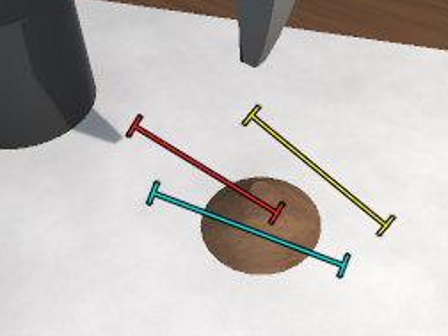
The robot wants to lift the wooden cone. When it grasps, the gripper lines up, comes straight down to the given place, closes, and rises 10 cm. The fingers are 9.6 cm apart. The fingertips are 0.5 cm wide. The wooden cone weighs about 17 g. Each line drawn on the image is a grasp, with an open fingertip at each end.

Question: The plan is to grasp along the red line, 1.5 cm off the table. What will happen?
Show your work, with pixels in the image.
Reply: Open fingertips: [134, 126] and [276, 213]
Way in: a finger hits the wooden cone at [277, 207].
Answer: A finger hits the wooden cone on the way in.
